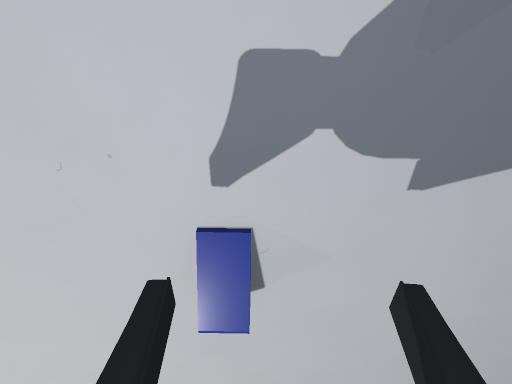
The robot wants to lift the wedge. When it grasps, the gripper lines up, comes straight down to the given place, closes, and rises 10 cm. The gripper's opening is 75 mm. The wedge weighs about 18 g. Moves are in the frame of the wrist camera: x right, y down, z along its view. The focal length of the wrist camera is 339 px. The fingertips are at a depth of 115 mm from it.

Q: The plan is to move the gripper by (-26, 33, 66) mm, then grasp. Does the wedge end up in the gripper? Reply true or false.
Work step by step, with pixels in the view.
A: Open fingertips: (154, 316) and (295, 319)
Their height above the table: 20 mm
Way in: clear.
The fingers overlap it by 7 mm from their tips.
Width at the pads: 26 mm
Once gripped, the pads press on it head-on.
Weight: about 18 g
Center of mass: (225, 284), 15 mm horizontally from the middle of where it's gripped
The pads can hold that.
Answer: true

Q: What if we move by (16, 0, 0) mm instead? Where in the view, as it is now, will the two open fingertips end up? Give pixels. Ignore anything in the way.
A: (219, 290) and (440, 294)

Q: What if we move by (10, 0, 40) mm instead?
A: (215, 265) and (379, 268)

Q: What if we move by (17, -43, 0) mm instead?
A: (222, 165) and (443, 168)

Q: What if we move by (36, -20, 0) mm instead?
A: (279, 230) and (500, 234)
